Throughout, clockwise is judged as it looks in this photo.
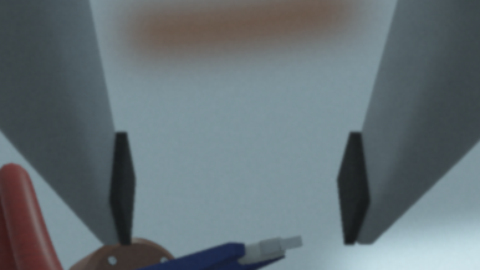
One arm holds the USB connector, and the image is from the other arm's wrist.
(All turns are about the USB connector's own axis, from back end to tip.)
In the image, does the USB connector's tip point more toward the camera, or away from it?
toward

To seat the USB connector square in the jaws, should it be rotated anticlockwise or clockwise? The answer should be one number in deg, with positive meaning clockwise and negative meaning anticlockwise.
+11
